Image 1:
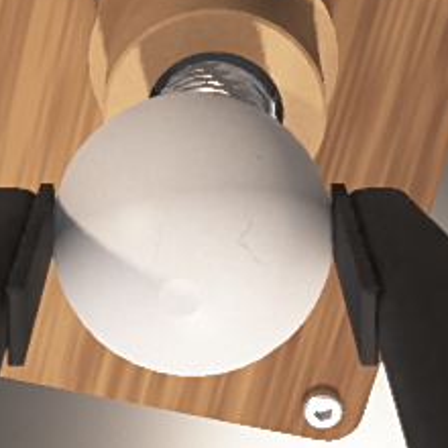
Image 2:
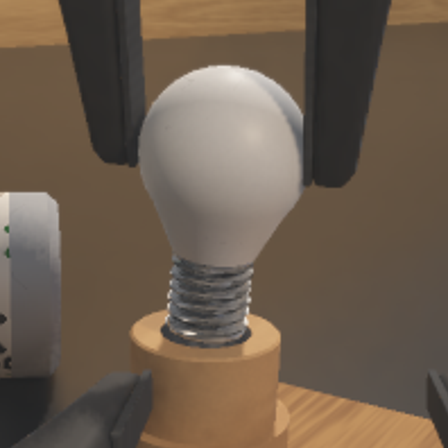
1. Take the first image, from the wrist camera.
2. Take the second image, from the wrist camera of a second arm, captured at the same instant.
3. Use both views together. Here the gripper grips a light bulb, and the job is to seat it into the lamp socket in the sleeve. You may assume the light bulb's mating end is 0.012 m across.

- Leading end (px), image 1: [215, 115]
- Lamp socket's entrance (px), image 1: [215, 114]
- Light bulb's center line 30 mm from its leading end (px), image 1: [188, 252]
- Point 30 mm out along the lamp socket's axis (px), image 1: [219, 268]
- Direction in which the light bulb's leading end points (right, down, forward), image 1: [0.08, -0.34, 0.94]
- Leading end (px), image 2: [205, 327]
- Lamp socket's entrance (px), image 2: [206, 331]
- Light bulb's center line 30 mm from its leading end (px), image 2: [228, 127]
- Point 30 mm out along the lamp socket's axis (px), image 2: [214, 127]
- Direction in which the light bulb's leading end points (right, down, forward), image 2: [-0.13, 0.92, 0.38]
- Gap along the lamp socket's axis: 0.7 mm
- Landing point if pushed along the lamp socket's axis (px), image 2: [205, 331]
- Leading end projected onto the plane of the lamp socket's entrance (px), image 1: [215, 112]
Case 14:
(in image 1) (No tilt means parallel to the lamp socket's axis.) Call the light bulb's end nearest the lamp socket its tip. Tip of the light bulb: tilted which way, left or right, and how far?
5° to the right
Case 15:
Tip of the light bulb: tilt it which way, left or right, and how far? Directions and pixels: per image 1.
5° to the left
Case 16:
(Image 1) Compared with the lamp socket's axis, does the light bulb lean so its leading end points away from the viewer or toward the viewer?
Away
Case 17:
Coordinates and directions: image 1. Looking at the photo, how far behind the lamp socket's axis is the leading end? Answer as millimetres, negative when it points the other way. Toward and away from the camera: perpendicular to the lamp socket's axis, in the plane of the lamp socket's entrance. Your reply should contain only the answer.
-0.2
